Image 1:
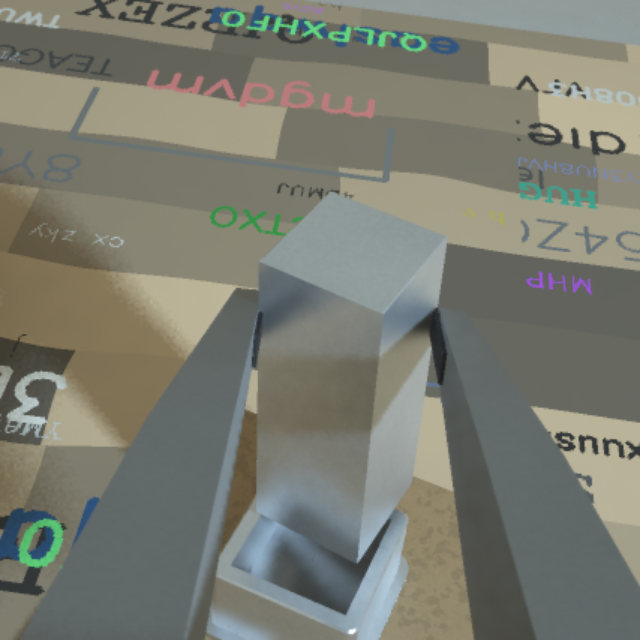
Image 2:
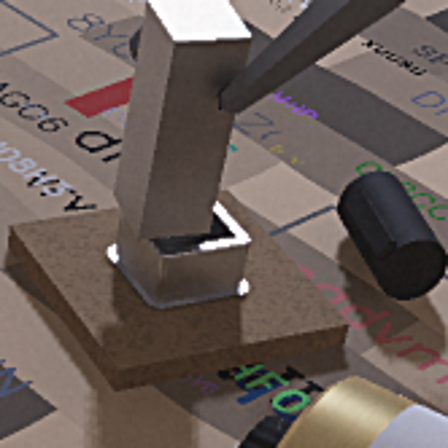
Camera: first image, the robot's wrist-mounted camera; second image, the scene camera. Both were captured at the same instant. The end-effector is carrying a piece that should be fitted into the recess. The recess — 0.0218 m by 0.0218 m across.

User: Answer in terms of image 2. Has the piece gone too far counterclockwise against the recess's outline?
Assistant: No
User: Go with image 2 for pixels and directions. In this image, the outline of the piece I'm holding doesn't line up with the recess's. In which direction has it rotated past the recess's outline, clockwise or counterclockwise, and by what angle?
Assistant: Clockwise, 6.9°.
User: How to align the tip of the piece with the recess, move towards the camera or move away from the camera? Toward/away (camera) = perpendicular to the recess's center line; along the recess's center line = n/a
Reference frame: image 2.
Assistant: Away
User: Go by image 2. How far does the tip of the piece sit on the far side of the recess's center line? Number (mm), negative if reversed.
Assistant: -3.9
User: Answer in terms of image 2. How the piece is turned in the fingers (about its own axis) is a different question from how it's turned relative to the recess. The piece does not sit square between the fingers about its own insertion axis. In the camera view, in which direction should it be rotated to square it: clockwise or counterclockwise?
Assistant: Counterclockwise
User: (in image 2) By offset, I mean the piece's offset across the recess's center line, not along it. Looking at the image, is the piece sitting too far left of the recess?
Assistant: Yes
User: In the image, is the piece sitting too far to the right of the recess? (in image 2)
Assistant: No
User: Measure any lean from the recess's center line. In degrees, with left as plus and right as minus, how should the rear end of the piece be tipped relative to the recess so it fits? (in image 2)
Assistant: +1.5°
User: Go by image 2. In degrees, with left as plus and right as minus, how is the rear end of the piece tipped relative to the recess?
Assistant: -1.5°
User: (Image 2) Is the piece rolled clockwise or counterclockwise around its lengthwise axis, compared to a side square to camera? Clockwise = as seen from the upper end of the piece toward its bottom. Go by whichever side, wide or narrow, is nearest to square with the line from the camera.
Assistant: Counterclockwise
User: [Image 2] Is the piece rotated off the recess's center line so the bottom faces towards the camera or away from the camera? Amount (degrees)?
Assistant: Away, 1.9 degrees
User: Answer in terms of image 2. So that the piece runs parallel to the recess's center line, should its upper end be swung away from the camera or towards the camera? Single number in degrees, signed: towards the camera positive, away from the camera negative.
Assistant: -1.9
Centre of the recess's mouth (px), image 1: (313, 541)
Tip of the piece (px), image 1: (335, 497)
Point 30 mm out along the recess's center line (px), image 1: (328, 430)
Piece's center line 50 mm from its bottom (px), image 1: (351, 291)
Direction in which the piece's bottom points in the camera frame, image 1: [-0.06, 0.78, 0.62]
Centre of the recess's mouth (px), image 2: (185, 222)
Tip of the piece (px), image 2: (160, 214)
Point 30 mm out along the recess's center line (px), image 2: (202, 124)
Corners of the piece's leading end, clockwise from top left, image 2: (113, 195), (183, 190), (209, 233), (137, 239)
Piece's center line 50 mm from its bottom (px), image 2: (193, 48)
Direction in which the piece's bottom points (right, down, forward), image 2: [-0.12, 0.67, 0.73]
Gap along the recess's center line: 3.5 mm
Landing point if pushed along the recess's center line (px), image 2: (159, 225)
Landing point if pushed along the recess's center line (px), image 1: (333, 509)
